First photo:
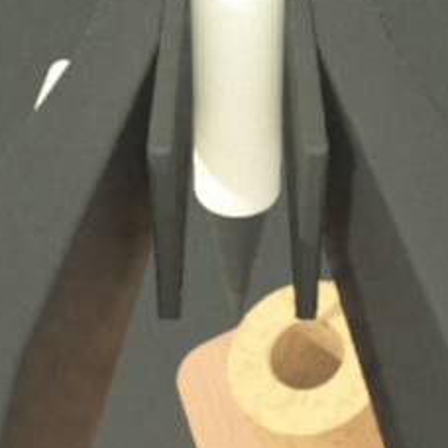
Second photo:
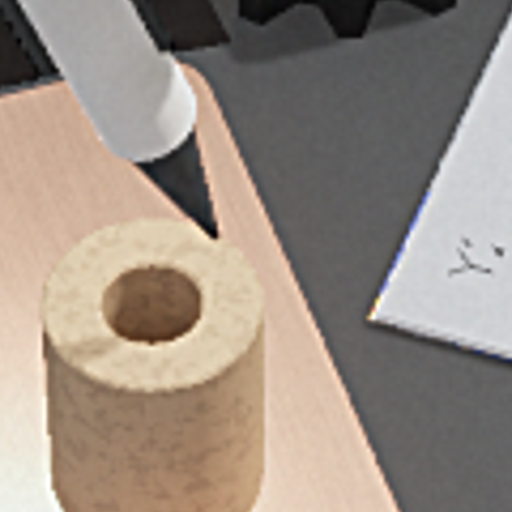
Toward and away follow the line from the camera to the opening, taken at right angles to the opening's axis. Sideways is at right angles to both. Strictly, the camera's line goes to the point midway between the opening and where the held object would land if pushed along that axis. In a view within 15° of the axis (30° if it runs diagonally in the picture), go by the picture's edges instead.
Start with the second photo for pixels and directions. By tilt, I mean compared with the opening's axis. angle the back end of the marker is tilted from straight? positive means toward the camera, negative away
+7.3°
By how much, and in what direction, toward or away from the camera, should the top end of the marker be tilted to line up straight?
7.3° away from the camera
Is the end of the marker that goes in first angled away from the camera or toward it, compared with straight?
away
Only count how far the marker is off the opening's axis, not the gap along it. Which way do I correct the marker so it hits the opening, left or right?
left
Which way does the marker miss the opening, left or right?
right
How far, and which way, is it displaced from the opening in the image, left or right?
8 mm right
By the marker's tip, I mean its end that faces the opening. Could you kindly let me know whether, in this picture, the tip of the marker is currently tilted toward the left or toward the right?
The tip is tilted toward the right.
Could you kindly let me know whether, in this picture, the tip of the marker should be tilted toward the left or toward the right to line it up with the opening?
The tip should be tilted toward the left.
